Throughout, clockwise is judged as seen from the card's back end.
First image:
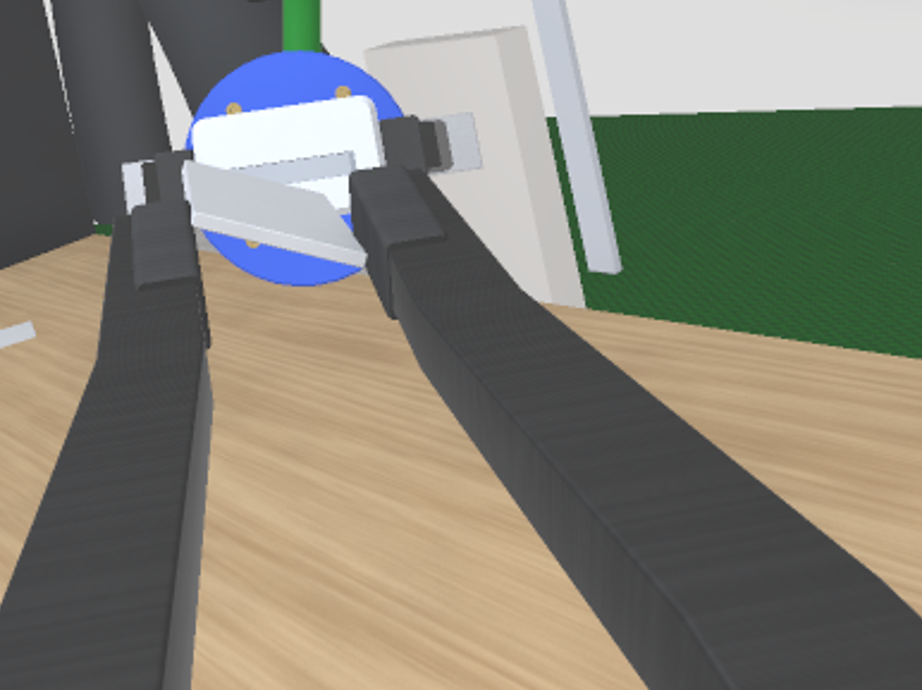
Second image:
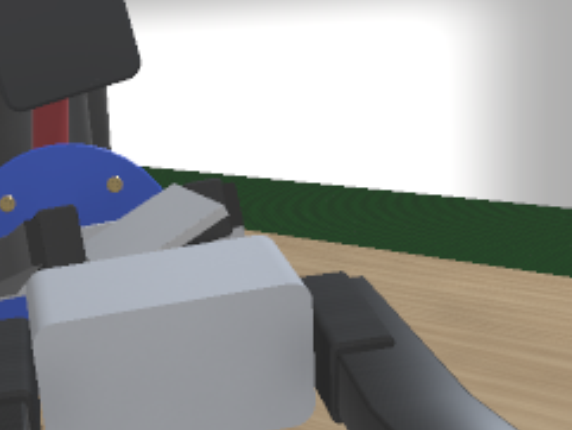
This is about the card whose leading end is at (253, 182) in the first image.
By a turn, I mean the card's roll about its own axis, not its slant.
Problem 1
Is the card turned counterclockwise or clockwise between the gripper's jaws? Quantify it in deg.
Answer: Clockwise, 23 degrees
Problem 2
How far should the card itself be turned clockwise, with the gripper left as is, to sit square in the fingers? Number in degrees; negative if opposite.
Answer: -23
